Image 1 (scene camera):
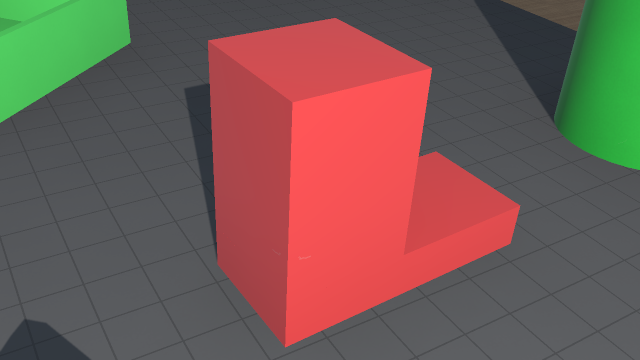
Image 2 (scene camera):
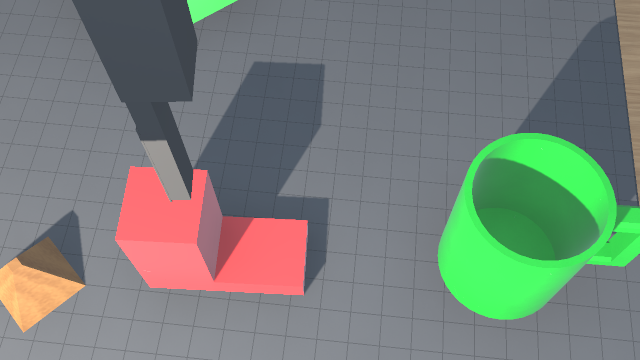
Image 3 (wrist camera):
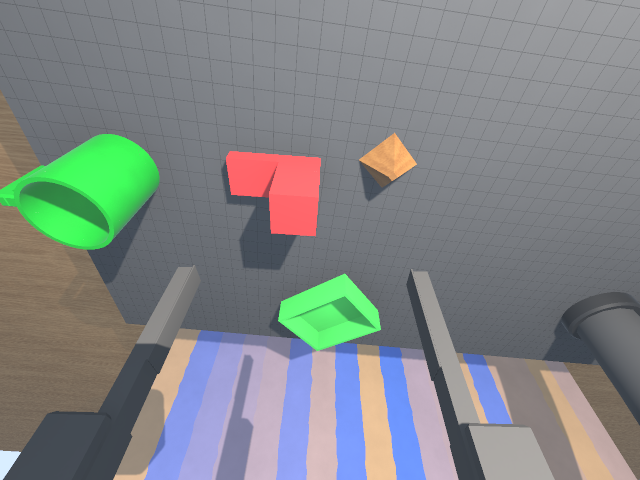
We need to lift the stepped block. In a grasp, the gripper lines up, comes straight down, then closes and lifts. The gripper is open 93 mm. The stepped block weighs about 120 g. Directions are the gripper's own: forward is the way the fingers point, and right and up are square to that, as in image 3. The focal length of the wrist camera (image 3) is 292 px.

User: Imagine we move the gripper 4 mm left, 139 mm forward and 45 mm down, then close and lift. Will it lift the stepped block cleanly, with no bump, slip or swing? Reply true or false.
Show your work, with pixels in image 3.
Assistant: Open fingertips: (260, 195) and (362, 196)
Their height above the table: 38 mm
Way in: clear.
The fingers overlap it by 33 mm from their tips.
Width at the pads: 38 mm
Once gripped, the pads press on it head-on.
Weight: about 120 g
Center of mass: (287, 189), 11 mm horizontally from the middle of where it's gripped
The pads can hold that.
Answer: true

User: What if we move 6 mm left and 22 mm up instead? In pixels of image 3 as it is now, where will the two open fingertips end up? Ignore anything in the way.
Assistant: (167, 233) and (404, 237)

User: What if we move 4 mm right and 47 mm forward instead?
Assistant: (232, 212) and (397, 215)
